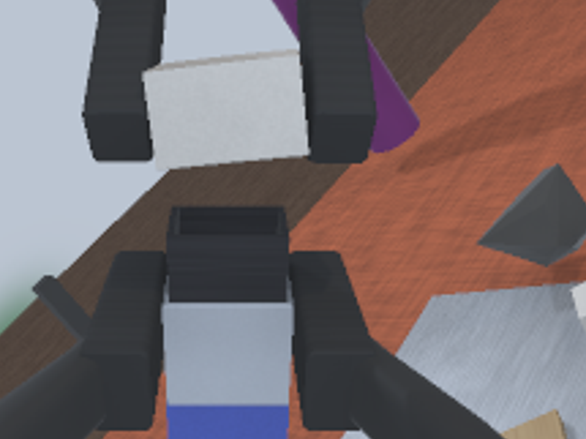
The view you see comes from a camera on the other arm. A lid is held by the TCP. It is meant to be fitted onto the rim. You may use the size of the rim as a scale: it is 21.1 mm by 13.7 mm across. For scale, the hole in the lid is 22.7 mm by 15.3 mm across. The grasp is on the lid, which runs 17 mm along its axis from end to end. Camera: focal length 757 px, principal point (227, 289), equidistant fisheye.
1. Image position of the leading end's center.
(235, 152)

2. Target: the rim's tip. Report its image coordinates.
(227, 220)

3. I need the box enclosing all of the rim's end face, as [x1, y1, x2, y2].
[165, 206, 289, 237]

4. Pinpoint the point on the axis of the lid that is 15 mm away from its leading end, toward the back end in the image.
(225, 68)

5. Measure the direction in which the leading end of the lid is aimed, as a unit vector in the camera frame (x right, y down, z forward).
[0.12, 0.93, 0.36]

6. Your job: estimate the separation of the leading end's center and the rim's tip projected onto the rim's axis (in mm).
12 mm

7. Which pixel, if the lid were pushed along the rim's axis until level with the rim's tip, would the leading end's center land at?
(235, 212)

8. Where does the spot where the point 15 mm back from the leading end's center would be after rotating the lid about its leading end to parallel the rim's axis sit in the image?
(235, 69)

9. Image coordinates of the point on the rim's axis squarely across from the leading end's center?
(227, 159)

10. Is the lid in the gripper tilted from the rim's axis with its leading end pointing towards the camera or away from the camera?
towards

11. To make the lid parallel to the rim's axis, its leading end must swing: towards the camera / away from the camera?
away

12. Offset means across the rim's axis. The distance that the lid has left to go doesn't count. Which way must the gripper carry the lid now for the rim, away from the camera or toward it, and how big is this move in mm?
Toward the camera, 4 mm.

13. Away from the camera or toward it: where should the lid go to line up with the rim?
Toward it

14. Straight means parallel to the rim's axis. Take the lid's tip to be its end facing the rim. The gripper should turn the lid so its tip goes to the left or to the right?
So the tip goes to the left.

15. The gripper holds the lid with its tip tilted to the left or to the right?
The tip is tilted to the right.
